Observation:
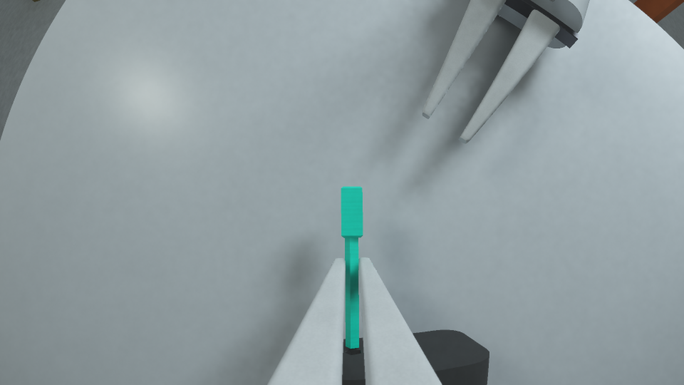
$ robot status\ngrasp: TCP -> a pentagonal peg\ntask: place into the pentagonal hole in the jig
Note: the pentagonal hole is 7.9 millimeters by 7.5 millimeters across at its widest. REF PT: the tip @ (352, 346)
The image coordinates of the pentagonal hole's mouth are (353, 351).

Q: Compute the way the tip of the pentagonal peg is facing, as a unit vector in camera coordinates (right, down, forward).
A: [0.01, 0.99, -0.16]
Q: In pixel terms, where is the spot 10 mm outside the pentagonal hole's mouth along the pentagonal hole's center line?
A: (352, 332)
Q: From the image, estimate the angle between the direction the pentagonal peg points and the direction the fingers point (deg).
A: 110
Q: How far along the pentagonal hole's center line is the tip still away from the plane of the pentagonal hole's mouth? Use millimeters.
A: 1 mm
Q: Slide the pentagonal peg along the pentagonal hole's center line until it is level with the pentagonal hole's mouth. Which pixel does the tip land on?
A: (353, 348)
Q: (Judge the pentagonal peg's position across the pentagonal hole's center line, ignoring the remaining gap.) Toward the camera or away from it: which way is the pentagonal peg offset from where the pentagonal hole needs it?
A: Away
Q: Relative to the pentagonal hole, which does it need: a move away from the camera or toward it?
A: toward
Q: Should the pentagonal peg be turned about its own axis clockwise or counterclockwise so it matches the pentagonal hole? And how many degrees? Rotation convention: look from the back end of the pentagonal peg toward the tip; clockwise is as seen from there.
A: Unclear from this view: somewhere between 5 deg clockwise and 29 deg counterclockwise. A closer look or another angle would help.
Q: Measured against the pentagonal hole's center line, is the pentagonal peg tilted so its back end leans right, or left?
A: right
